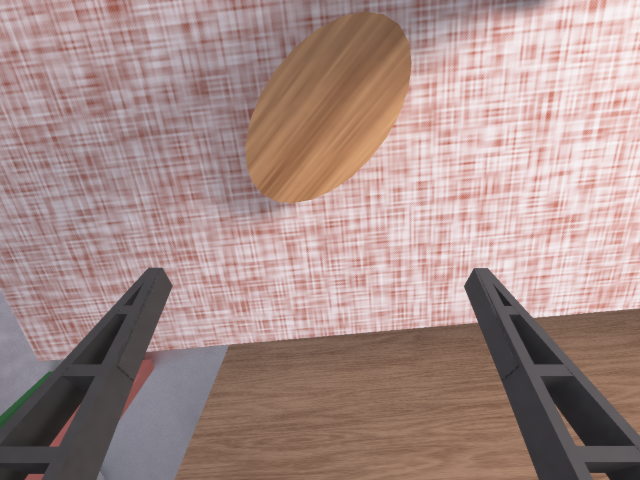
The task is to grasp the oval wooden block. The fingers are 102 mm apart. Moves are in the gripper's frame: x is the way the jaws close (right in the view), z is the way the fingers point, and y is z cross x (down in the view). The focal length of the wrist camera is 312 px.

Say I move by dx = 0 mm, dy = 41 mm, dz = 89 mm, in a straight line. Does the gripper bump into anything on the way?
No.

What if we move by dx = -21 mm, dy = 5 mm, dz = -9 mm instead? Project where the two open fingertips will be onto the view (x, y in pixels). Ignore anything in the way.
[100, 309] and [409, 310]

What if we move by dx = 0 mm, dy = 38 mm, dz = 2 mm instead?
[200, 327] and [436, 327]

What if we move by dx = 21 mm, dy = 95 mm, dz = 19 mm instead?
[268, 348] and [438, 348]

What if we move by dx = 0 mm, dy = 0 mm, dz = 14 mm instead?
[180, 247] and [456, 247]

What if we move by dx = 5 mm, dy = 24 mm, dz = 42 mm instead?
[223, 238] and [432, 238]

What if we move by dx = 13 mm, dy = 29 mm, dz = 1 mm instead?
[225, 317] and [474, 318]

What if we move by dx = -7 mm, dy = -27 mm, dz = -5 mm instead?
[101, 227] and [485, 228]
